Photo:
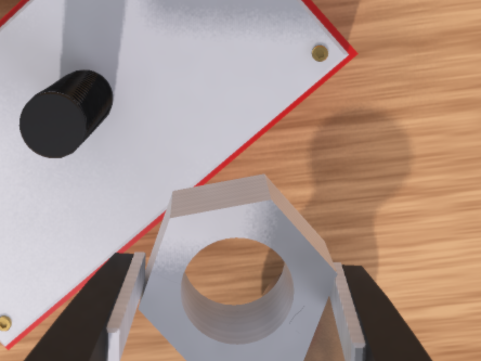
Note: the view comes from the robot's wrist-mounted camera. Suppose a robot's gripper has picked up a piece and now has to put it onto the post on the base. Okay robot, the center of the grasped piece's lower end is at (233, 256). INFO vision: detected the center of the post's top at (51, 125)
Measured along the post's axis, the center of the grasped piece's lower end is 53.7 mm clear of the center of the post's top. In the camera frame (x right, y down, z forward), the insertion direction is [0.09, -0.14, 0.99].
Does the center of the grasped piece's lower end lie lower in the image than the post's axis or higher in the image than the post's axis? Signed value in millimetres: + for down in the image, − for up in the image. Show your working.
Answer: Leading end at (233, 256), post at (51, 125)
Gap along the axis ≈ 53.7 mm
Pushed straight on, it lands at (237, 175)
Its miss has a component of 45.9 px down in the image
Scale that way ≈ 4.35 px/mm
Offset = 45.9 / 4.35 = 10.6 mm
Final answer: 10.6

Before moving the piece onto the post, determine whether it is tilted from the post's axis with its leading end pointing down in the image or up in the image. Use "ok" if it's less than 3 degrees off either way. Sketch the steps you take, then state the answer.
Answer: Leading end at (233, 256)
10 mm back along its center line: (236, 281)
If it were straight, that would be at (232, 279)
The difference has a component of 2.2 px down in the image
At about 6.38 px/mm, that's 2.2 / 6.38 = 0.3 mm
Its back end leans asin(0.3 / 10) = 2° that way, so its leading end points up in the image
Final answer: ok

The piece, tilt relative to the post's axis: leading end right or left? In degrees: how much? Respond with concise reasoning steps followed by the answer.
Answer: Leading end at (233, 256)
10 mm back along its center line: (236, 281)
If it were straight, that would be at (232, 279)
The difference has a component of 3.6 px right
At about 6.68 px/mm, that's 3.6 / 6.68 = 0.5 mm
Its back end leans asin(0.5 / 10) = 3° that way, so its leading end points left
Final answer: Left, 3 degrees
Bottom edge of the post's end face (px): (52, 156)
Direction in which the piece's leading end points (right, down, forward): [0.04, -0.18, 0.98]
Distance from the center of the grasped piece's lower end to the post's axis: 43.3 mm
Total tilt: 4 degrees
